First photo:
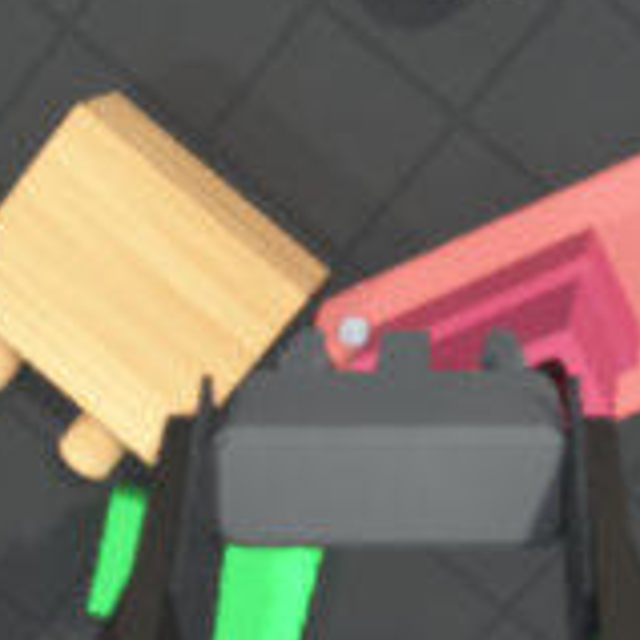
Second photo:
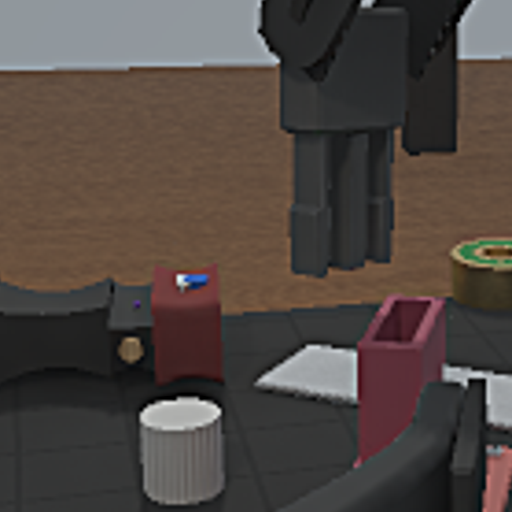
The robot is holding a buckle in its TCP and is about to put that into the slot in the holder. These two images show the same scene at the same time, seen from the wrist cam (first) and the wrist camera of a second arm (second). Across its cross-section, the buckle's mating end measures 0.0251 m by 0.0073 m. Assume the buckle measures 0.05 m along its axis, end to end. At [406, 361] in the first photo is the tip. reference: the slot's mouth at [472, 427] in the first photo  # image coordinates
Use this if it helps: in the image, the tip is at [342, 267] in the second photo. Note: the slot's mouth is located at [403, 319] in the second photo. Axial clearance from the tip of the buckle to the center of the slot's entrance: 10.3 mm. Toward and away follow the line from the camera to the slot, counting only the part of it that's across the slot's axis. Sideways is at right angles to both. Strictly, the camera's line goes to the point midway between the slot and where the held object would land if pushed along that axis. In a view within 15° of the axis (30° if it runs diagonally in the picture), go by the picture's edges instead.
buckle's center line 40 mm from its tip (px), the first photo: [393, 459]
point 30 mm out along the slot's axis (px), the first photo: [440, 516]
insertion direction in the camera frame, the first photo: [0.11, -0.23, 0.97]
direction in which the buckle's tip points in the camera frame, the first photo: [0.00, -0.18, 0.98]
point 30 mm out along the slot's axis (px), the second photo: [403, 171]
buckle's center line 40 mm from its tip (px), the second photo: [345, 59]
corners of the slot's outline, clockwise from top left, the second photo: [396, 298], [433, 300], [411, 343], [371, 340]
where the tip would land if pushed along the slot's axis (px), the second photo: [343, 317]
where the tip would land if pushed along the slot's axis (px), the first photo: [419, 338]
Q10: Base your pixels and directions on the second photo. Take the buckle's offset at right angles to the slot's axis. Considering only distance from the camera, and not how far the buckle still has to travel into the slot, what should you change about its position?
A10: Move it closer to the camera
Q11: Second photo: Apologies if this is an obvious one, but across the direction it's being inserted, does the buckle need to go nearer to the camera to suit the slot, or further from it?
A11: nearer
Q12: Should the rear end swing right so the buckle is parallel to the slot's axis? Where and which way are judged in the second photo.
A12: no
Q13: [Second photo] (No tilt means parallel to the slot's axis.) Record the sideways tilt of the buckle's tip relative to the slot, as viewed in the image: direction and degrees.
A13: Left, 2°
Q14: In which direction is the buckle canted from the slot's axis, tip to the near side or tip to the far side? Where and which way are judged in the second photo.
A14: near side
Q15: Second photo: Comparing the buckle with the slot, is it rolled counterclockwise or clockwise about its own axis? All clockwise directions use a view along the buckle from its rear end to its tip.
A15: clockwise
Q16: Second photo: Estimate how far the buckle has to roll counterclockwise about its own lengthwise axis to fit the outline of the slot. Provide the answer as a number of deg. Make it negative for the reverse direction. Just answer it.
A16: +26
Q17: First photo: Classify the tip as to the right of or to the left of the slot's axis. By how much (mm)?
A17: left, 9.6 mm
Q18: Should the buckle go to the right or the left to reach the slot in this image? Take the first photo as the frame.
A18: The right
